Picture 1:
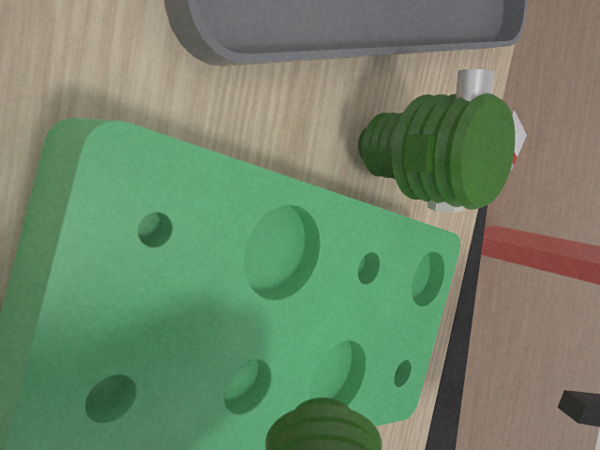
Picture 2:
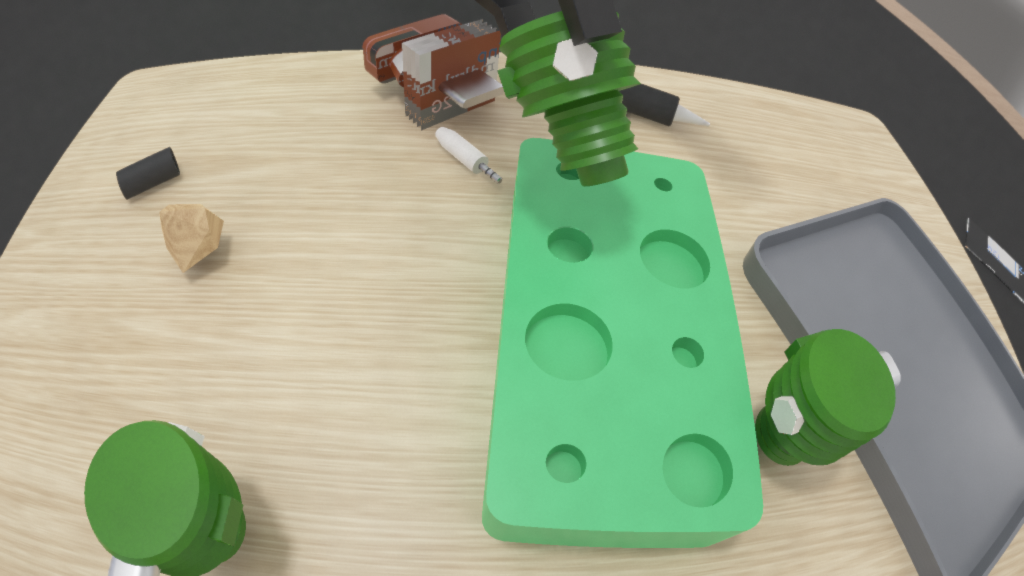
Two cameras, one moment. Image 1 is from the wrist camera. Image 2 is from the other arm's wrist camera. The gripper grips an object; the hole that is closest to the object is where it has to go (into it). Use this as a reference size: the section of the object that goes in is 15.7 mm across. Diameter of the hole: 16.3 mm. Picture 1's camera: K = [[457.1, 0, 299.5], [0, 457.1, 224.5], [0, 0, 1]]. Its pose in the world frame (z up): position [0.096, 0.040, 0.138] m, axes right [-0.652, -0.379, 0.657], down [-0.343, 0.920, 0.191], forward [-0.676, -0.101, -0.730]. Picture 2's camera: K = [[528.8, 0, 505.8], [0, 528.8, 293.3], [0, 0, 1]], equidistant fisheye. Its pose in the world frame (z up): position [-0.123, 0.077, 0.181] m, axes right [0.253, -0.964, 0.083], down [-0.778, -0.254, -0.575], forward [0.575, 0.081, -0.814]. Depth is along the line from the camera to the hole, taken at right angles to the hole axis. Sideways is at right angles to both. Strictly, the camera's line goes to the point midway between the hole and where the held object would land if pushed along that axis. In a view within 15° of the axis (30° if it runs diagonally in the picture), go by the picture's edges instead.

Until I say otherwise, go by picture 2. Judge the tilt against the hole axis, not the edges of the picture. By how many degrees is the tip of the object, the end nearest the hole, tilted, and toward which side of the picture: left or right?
31° to the right
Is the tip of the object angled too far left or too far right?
Too far right
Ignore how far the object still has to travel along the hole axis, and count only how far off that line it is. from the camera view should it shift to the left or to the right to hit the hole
to the left
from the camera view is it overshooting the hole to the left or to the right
to the right
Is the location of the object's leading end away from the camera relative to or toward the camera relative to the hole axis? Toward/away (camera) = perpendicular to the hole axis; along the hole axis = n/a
away
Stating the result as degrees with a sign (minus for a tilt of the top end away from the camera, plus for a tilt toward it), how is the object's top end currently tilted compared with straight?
-32°
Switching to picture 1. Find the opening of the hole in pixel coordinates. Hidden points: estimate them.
[249, 386]
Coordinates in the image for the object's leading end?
[322, 420]
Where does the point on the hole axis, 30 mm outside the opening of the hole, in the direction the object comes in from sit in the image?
[322, 443]
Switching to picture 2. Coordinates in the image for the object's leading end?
[605, 179]
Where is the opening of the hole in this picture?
[570, 244]
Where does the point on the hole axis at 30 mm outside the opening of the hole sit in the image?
[586, 181]
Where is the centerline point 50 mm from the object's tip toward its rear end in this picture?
[557, 28]
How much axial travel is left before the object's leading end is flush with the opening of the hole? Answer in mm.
30 mm
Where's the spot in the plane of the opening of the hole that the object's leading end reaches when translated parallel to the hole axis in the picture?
[586, 241]
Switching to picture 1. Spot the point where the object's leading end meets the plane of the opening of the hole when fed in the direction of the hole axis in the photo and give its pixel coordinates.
[248, 367]
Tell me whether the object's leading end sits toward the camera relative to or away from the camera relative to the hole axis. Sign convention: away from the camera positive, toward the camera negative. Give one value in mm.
-5
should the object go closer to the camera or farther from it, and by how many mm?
farther from the camera, 5 mm
